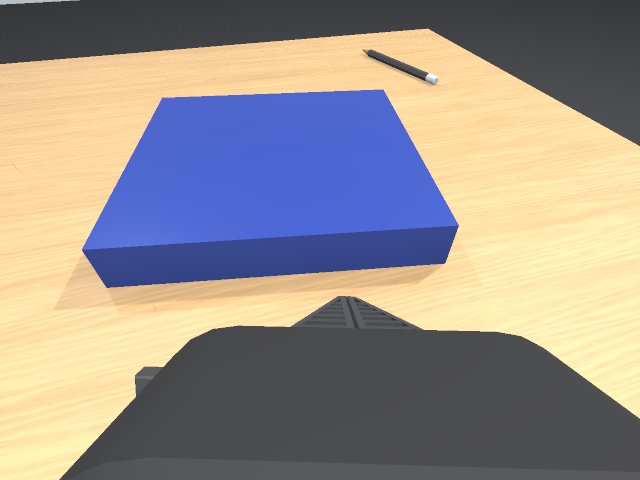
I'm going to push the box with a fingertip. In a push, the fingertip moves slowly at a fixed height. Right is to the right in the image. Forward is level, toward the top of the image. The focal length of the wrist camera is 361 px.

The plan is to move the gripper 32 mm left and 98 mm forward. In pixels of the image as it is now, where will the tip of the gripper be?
[291, 188]

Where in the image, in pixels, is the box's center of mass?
[277, 165]

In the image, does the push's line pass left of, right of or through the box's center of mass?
Through it

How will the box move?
It slides along with almost no turn.

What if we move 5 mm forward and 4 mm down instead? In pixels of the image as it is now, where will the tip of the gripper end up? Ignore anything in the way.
[345, 303]

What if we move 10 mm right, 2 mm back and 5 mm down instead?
[366, 316]

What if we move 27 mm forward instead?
[343, 266]

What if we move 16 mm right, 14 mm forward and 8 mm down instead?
[374, 294]

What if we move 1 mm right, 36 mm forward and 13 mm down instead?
[342, 270]

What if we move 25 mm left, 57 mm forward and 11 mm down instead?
[299, 241]
